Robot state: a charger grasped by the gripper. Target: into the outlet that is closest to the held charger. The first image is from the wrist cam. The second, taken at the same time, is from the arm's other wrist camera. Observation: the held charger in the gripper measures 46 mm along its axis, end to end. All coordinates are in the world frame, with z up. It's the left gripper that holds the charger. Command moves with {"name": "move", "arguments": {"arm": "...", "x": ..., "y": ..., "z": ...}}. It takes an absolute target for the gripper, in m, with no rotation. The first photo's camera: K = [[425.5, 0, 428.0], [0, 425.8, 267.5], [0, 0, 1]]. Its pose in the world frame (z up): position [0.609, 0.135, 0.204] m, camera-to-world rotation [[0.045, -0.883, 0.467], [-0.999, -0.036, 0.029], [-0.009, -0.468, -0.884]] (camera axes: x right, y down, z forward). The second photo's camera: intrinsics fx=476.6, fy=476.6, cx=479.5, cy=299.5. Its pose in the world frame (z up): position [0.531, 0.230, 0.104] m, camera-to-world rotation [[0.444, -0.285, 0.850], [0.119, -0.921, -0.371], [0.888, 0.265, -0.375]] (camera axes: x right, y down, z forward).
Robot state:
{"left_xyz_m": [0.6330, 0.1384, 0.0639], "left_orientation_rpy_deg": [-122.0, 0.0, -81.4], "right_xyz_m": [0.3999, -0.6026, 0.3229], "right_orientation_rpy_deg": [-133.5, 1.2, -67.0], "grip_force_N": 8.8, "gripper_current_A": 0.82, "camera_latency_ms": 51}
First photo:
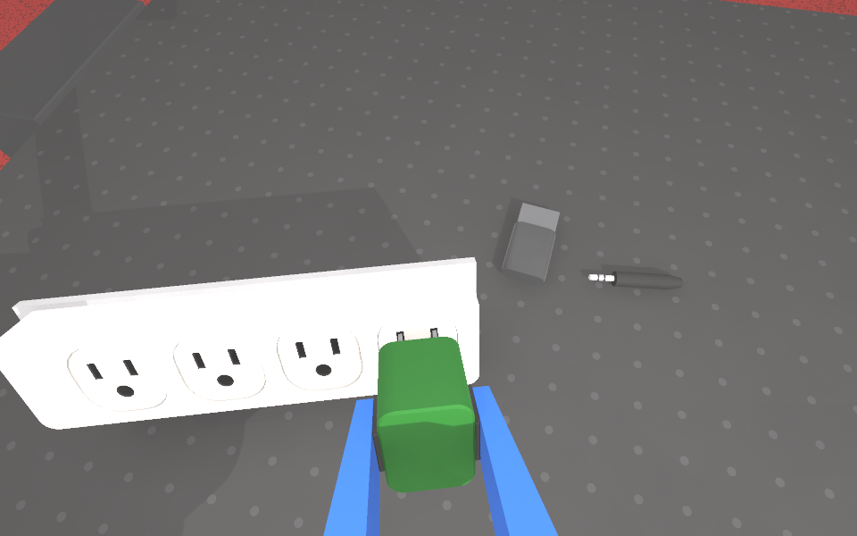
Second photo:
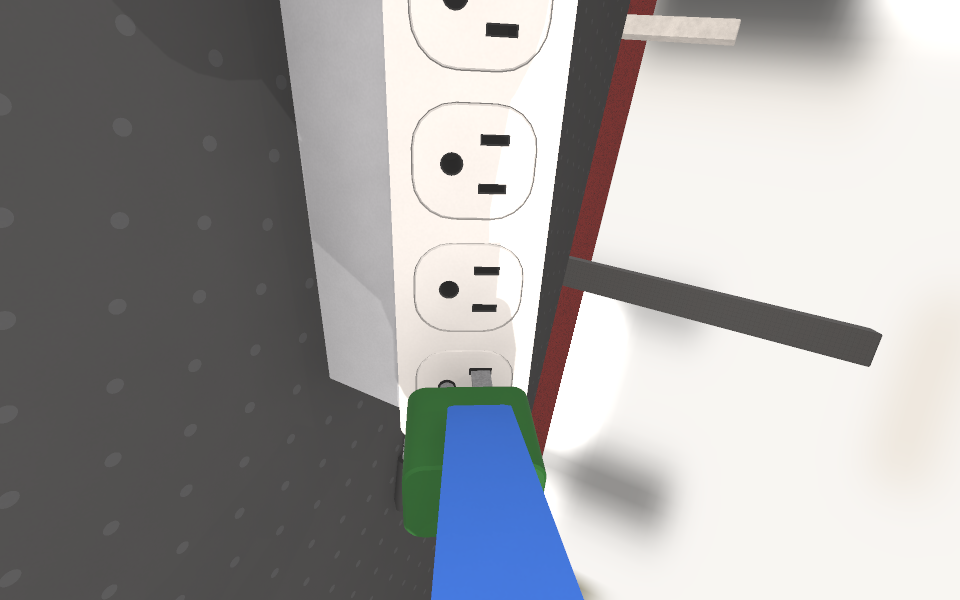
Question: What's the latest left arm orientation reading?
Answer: [-122.0, 0.0, -81.4]
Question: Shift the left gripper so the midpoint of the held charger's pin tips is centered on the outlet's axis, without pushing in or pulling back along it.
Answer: {"name": "move", "arguments": {"arm": "left", "x": 0.6330, "y": 0.1384, "z": 0.0639}}
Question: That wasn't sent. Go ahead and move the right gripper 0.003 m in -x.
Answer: {"name": "move", "arguments": {"arm": "right", "x": 0.3969, "y": -0.6026, "z": 0.3229}}
